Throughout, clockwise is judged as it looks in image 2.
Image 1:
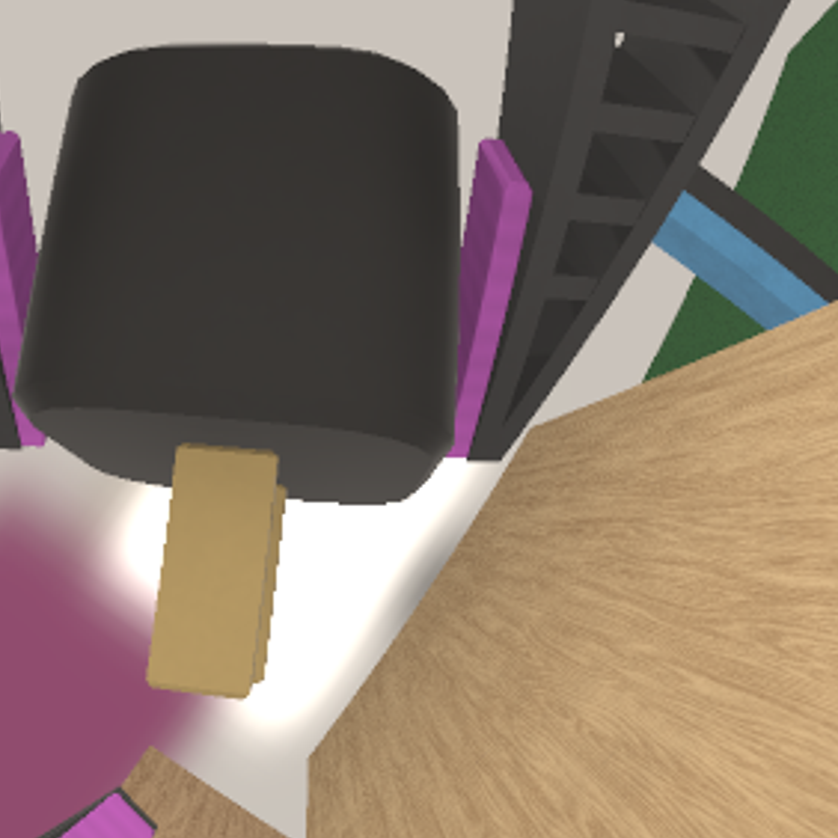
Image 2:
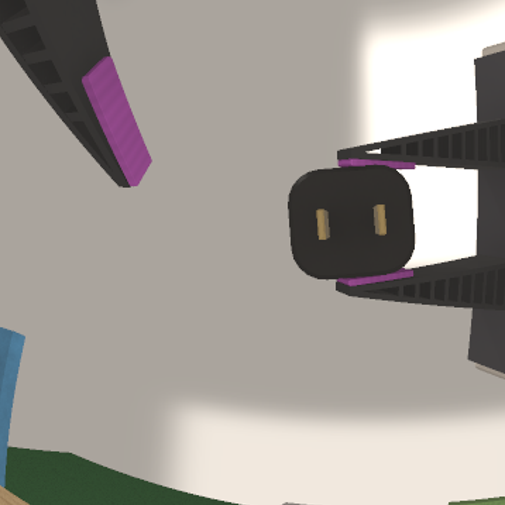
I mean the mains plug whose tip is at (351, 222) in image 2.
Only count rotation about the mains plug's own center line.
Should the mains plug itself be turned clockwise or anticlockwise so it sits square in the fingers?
clockwise

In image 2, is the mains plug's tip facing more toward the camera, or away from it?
toward
